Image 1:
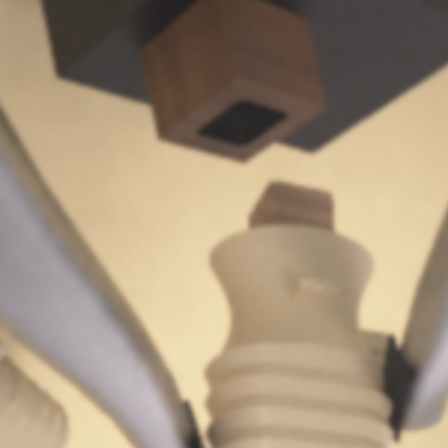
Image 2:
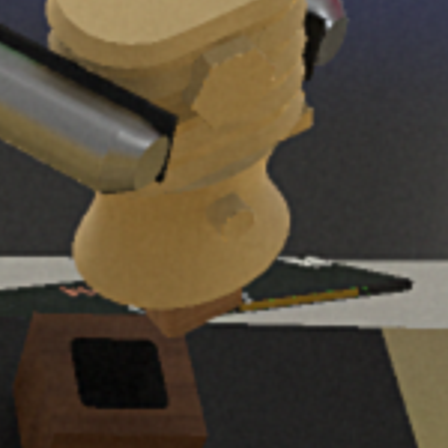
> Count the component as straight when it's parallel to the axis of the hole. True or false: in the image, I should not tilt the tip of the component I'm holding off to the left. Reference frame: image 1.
False
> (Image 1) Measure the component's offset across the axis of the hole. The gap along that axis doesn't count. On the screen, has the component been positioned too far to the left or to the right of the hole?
It has been positioned too far to the right.
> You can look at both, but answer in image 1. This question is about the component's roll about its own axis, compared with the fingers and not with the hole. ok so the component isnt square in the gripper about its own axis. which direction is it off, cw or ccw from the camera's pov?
cw
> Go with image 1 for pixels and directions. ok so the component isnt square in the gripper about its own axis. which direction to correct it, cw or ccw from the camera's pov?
ccw
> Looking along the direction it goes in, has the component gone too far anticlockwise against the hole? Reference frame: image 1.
Yes
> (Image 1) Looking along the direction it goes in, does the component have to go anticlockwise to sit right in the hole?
No
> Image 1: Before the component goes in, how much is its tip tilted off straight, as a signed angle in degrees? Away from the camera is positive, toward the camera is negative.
+11°
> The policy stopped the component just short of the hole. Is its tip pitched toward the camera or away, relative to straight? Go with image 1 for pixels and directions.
Its tip is pitched away from the camera.
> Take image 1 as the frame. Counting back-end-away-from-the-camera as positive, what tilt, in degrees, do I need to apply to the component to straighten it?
11 degrees
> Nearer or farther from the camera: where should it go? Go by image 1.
nearer
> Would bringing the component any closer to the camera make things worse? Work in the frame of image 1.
No
